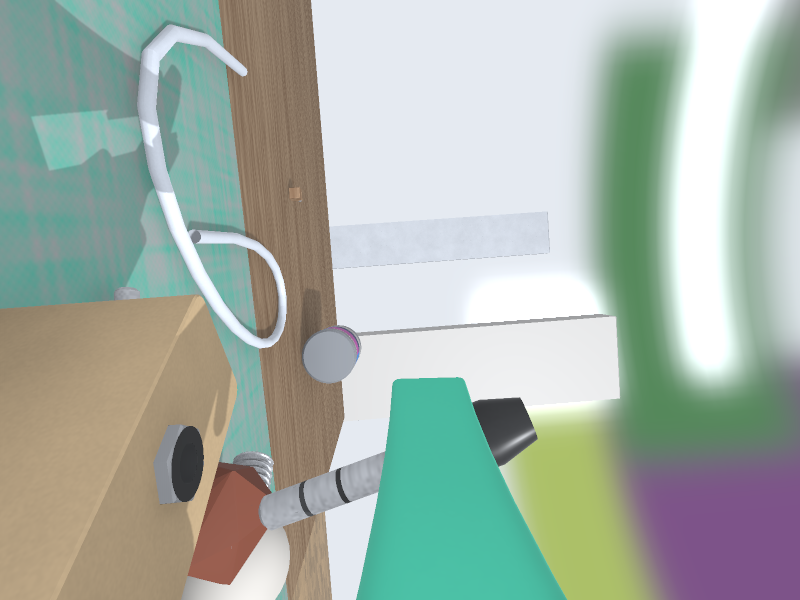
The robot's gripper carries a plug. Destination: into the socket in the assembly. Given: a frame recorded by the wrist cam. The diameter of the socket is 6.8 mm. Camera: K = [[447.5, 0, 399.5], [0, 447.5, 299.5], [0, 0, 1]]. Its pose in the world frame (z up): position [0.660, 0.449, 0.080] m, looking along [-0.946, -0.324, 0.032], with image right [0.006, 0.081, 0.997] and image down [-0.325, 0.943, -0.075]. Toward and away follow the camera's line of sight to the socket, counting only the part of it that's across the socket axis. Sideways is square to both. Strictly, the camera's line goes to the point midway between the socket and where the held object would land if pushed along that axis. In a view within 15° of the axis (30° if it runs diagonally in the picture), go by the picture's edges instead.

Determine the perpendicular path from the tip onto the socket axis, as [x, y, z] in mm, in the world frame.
[12.3, -10.3, 0.0]
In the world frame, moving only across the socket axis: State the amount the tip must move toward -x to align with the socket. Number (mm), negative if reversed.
-12
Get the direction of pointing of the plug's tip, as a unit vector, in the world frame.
[-0.23, 0.24, -0.94]
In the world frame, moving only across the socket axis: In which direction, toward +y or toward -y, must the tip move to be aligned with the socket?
-y
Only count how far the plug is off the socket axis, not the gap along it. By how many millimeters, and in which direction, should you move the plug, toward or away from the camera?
13 mm toward the camera
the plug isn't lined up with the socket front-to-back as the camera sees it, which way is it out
back, away from the camera
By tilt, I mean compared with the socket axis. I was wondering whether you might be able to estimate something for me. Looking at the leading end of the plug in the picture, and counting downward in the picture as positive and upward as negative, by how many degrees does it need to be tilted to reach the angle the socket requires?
-14°
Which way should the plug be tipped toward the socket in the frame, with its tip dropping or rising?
rising
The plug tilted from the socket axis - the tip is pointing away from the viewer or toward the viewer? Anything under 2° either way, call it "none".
Away
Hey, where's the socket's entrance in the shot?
(188, 462)
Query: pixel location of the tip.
(264, 514)
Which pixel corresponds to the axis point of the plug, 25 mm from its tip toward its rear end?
(384, 470)
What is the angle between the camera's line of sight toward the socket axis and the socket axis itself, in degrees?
66
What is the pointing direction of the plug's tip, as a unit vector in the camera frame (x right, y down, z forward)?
[-0.92, 0.38, 0.11]
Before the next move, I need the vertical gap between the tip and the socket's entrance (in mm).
10
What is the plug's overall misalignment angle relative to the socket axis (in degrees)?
20
